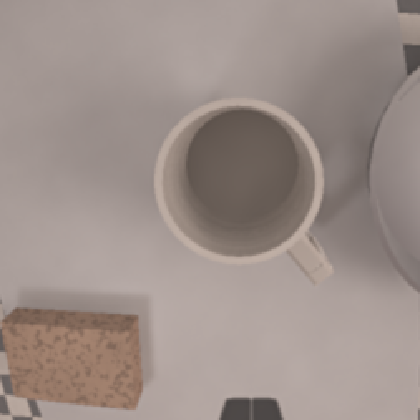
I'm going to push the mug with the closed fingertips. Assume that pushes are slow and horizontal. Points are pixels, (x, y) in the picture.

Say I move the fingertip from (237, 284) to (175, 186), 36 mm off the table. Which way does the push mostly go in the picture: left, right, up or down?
up

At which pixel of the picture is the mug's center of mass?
(248, 179)

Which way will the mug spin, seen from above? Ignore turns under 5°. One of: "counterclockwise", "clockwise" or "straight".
clockwise
